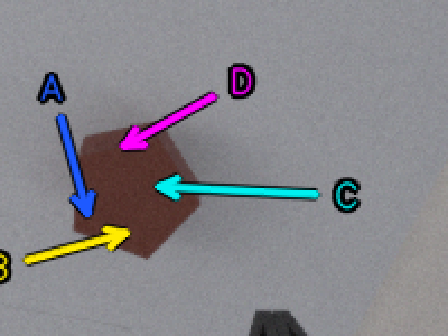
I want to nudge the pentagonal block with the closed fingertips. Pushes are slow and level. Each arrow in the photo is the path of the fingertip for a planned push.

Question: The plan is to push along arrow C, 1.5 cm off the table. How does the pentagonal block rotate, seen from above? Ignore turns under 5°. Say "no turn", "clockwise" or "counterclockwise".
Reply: no turn
